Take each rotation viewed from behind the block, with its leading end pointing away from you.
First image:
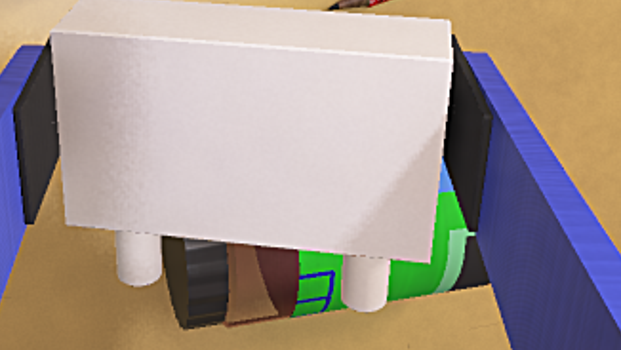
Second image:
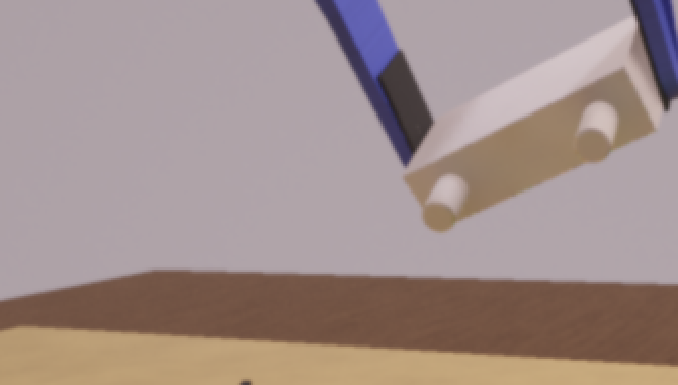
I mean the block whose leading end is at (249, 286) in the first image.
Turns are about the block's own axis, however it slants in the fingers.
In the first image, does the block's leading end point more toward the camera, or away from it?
Away

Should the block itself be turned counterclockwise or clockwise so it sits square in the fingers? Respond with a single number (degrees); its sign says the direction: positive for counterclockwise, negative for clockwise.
+9

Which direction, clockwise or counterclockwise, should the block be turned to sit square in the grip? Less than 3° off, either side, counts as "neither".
Counterclockwise

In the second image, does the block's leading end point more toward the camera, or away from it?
Toward
